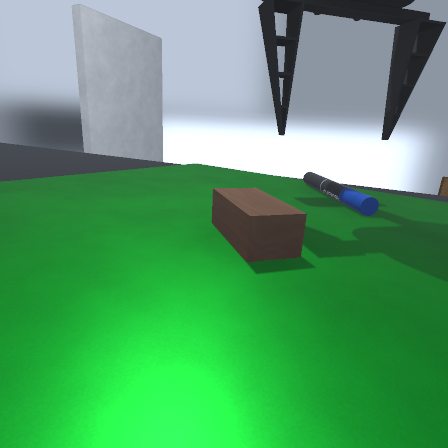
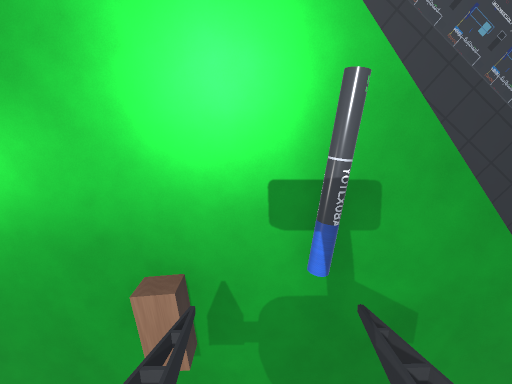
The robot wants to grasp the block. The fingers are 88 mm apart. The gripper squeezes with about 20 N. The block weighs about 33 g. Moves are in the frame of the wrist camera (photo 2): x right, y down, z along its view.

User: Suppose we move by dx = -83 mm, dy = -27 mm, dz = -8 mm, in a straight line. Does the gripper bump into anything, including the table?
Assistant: No
